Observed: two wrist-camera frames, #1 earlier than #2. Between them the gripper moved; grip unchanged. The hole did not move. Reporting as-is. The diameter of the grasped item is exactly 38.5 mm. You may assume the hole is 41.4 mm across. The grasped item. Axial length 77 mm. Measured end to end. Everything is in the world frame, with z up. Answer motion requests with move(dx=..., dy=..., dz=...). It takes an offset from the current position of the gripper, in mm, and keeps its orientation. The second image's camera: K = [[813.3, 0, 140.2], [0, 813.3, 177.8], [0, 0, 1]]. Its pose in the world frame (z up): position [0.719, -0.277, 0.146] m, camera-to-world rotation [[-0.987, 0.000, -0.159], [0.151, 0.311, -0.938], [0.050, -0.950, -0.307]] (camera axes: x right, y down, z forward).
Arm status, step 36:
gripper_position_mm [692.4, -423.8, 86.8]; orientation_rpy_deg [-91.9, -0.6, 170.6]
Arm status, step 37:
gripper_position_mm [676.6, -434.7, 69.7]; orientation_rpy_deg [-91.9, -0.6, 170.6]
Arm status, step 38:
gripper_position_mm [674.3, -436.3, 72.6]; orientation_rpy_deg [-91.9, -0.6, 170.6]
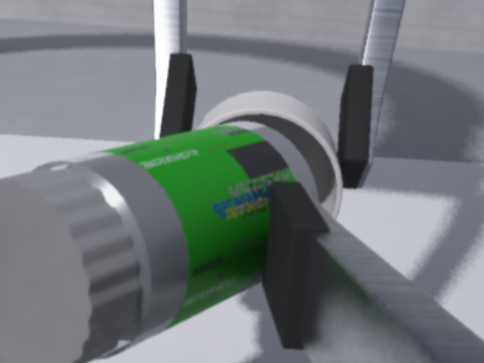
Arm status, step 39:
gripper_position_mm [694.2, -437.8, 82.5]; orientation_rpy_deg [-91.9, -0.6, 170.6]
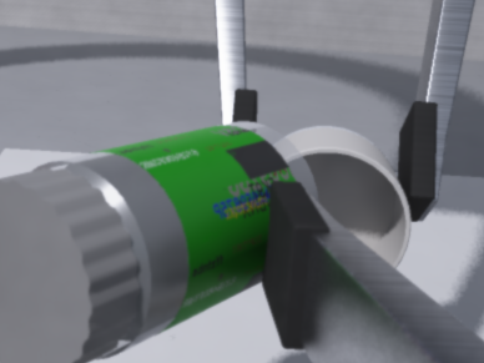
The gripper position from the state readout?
[694.2, -437.8, 82.5]
